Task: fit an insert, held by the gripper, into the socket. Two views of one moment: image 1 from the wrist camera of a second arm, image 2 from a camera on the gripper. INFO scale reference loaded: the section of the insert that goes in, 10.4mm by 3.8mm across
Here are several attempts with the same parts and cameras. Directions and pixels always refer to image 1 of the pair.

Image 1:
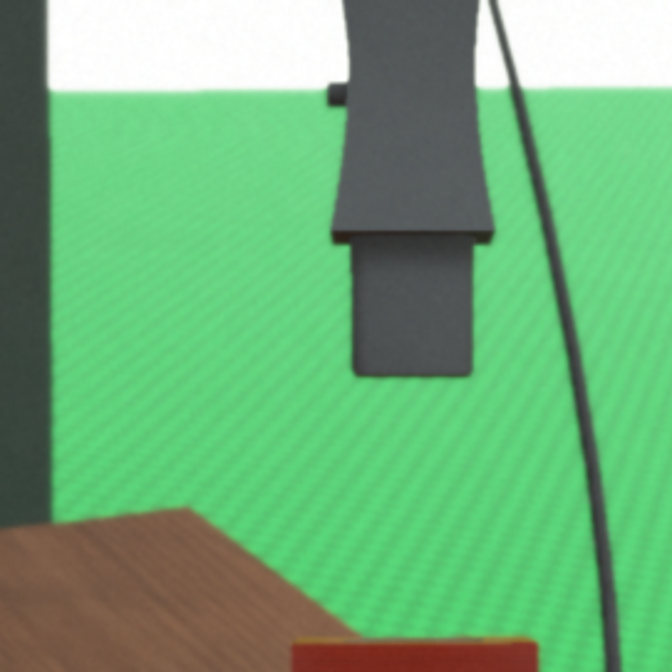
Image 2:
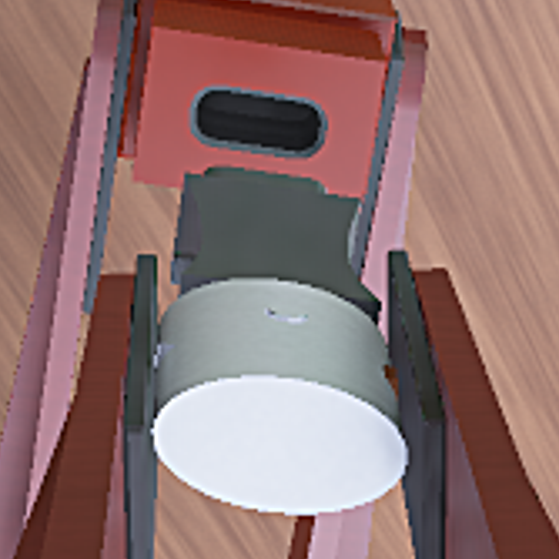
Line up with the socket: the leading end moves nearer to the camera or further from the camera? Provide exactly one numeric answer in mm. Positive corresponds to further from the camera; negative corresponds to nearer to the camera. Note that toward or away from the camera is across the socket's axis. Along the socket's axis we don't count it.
0.0

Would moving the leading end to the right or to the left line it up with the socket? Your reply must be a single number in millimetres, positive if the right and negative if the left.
0.0

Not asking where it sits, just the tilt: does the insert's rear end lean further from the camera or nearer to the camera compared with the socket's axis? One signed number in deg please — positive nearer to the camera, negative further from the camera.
+0.1

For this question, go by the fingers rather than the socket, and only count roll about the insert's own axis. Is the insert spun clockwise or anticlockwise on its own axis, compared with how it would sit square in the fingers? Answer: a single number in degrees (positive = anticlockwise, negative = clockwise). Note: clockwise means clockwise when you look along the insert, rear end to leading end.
-9.5

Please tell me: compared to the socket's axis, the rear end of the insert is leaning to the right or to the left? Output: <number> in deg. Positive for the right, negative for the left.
0.0

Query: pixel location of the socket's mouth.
(413, 640)

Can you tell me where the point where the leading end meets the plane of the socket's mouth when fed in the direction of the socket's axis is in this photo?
(413, 640)

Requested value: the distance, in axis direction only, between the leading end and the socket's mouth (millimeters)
22.3 mm

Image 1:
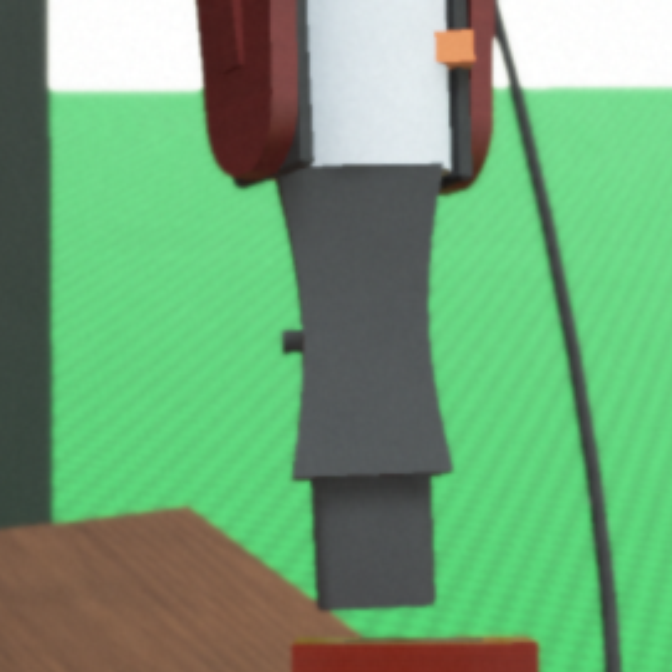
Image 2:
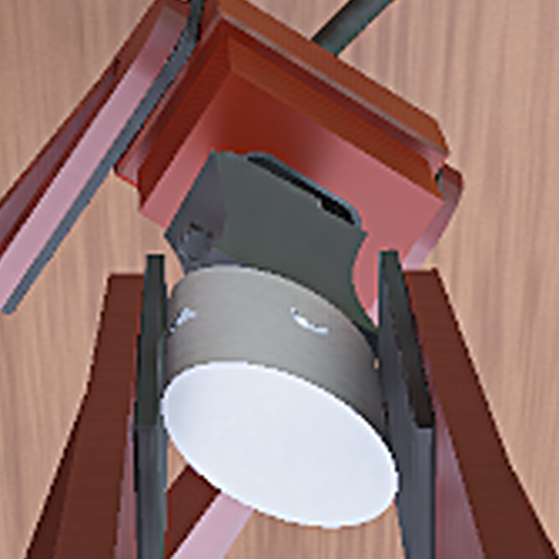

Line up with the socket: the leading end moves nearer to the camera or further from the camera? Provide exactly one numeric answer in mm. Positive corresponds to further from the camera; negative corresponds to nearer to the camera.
-0.4

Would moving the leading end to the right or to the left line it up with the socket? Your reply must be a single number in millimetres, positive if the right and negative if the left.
+3.2

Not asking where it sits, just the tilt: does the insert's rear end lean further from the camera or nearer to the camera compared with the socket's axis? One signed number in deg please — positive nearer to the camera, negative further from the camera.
+0.3

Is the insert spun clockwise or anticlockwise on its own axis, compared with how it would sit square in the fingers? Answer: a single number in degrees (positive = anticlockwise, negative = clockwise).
-29.9

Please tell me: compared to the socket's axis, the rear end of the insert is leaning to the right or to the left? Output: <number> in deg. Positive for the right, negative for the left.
-2.0

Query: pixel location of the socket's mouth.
(413, 640)

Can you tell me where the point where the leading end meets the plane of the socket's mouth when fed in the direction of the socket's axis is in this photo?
(376, 640)

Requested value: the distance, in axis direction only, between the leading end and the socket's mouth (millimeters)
2.7 mm

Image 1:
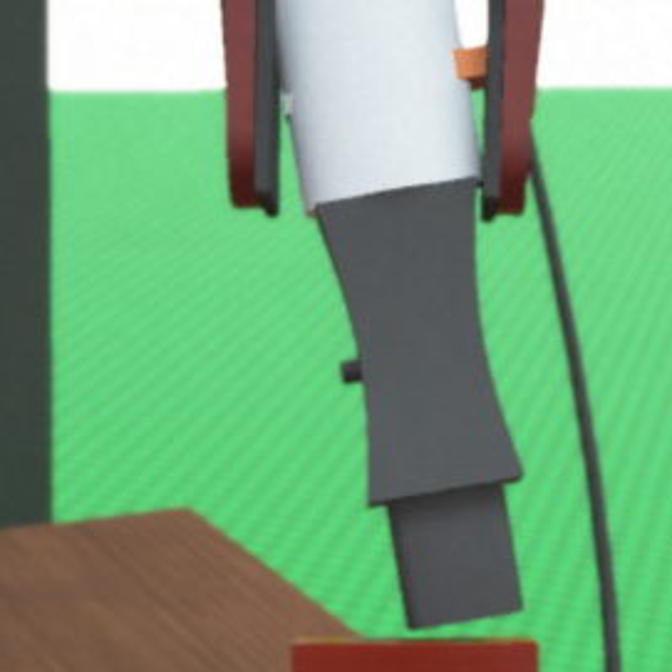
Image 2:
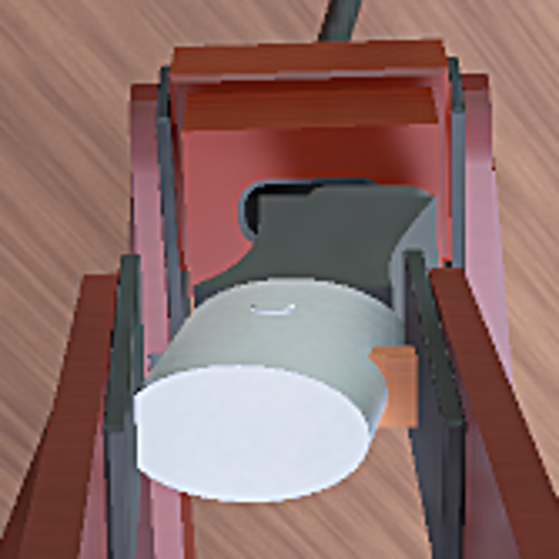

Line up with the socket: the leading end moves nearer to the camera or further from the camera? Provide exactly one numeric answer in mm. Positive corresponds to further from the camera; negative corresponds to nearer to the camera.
-0.8

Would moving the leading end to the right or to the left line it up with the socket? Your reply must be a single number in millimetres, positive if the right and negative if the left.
-4.6

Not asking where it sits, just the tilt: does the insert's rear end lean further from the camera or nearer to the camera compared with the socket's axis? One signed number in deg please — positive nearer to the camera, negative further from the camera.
-1.9

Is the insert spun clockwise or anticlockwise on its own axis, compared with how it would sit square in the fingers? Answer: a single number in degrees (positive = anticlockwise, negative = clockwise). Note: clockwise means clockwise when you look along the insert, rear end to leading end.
+2.1

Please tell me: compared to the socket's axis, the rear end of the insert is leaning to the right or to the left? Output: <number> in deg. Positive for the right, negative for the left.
-9.6

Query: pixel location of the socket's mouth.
(413, 640)

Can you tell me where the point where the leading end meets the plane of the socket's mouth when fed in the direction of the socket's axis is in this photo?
(466, 639)

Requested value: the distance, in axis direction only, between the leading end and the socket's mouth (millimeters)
1.5 mm

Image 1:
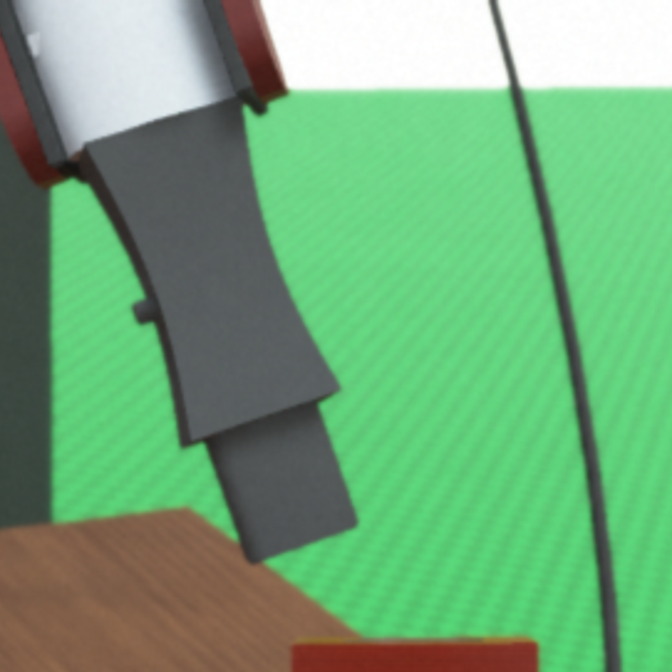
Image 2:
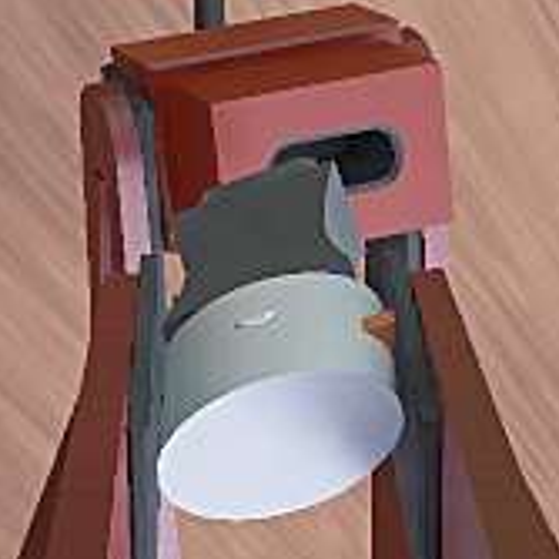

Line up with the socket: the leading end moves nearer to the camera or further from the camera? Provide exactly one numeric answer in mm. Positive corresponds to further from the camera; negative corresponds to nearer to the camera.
-1.1

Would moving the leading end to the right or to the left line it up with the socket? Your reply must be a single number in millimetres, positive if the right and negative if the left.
+9.4

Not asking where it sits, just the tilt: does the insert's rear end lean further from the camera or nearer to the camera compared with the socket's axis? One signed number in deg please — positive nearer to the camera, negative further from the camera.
+1.5

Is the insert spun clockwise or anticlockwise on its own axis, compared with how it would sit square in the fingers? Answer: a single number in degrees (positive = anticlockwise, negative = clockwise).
+18.8

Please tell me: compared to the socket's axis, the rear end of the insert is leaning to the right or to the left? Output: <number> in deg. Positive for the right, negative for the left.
-18.9

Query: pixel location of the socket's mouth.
(413, 640)

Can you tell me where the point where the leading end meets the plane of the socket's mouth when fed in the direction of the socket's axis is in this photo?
(305, 640)

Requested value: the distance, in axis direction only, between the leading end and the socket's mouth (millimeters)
8.1 mm

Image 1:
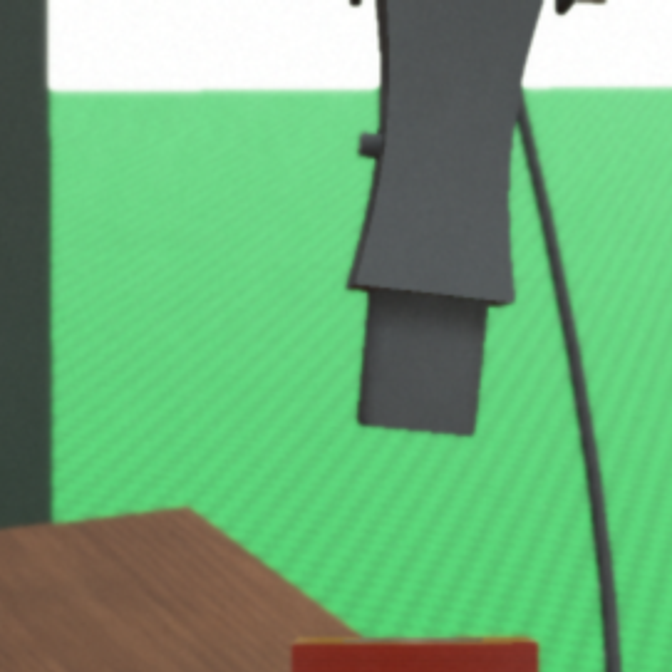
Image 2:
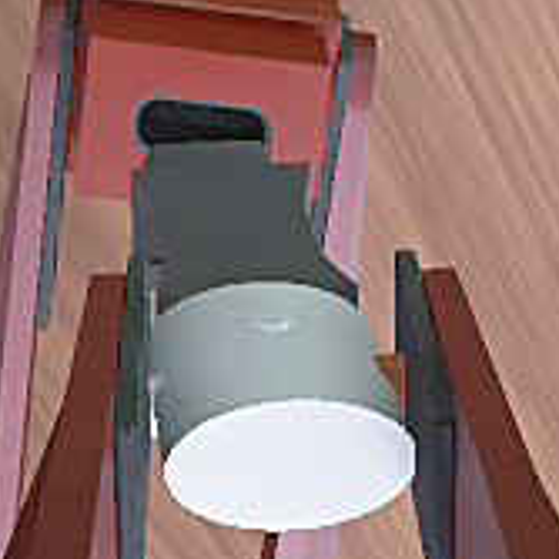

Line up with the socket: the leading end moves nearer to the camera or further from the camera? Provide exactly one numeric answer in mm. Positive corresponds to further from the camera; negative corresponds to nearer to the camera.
-2.1

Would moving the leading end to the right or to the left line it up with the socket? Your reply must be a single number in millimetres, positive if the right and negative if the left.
-0.2

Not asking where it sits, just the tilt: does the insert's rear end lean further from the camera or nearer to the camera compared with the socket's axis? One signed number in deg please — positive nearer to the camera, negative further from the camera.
+3.4

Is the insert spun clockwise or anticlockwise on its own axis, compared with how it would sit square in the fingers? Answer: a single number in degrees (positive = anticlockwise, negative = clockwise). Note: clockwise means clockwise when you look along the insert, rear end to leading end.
-0.2

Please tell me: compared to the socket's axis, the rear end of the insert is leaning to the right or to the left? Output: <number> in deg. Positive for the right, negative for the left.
+6.0

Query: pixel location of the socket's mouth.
(413, 640)

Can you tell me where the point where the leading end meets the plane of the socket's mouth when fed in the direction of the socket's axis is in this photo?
(416, 639)

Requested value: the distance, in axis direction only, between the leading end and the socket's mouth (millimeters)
17.8 mm
